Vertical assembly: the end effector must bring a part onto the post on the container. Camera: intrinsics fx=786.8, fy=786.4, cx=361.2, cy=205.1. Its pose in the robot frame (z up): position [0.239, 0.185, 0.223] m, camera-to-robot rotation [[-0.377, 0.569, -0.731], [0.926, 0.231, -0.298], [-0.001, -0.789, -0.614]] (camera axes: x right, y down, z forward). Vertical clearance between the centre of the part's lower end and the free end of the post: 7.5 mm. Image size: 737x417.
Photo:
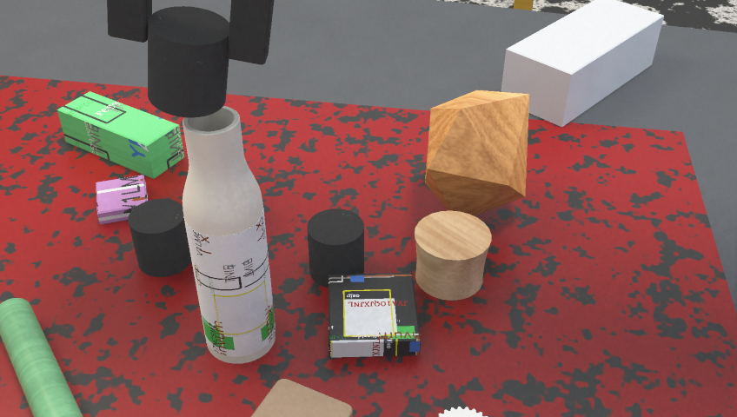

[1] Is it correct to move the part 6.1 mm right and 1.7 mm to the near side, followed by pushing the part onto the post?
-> Not yet. Tilt the part's tail end 9° left and 3° to the far side, pivoting on its bottom. Then make that move, and push it straight on.
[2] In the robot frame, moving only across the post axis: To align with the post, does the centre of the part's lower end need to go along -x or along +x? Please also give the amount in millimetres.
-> -x, 2.1 mm
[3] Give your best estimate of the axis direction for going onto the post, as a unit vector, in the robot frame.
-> [0.00, 0.00, -1.00]
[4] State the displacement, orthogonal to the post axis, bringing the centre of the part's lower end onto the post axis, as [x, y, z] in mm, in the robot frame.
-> [-2.1, 6.0, 0.0]
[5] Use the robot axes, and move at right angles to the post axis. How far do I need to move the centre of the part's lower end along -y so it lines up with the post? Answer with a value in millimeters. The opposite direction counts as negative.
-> -6.0
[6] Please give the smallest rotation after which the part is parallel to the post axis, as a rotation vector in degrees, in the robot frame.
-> [10, 3, 0]
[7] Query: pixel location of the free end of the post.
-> (211, 118)
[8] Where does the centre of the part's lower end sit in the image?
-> (187, 96)
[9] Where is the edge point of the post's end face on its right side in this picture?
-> (239, 115)
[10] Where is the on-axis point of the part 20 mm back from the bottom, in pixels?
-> (189, 36)
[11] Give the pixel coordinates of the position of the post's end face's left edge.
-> (182, 122)
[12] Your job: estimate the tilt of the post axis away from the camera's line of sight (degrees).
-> 59°
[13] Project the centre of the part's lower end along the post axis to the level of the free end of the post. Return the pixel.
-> (190, 118)
